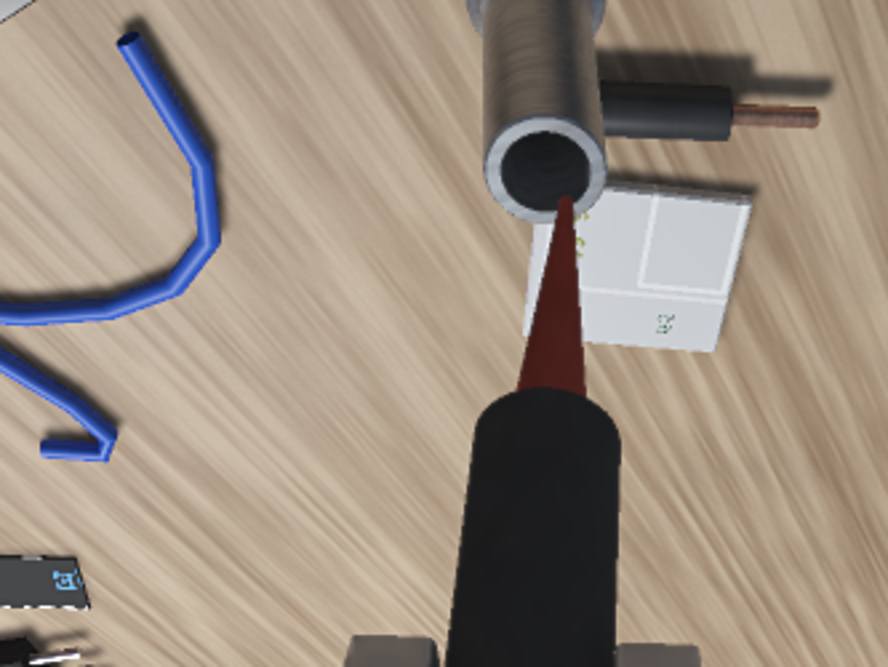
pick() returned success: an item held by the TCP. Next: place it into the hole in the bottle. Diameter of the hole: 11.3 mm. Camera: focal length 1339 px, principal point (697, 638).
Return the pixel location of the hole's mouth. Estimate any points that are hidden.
(545, 172)
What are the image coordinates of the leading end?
(566, 202)
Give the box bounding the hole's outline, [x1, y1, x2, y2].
[500, 131, 591, 212]
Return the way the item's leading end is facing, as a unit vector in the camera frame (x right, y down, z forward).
[-0.02, -0.78, 0.62]
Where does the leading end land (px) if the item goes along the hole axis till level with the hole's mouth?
(563, 167)
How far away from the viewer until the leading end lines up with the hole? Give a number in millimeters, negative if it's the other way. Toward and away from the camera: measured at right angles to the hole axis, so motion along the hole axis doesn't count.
0.7
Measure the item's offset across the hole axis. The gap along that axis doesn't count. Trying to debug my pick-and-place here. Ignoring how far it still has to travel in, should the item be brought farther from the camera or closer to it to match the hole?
Farther
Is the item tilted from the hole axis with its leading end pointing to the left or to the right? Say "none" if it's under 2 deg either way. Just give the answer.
Right
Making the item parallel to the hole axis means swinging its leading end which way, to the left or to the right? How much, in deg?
Left, 5.0 deg
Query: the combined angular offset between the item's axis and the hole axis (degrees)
5.0 deg
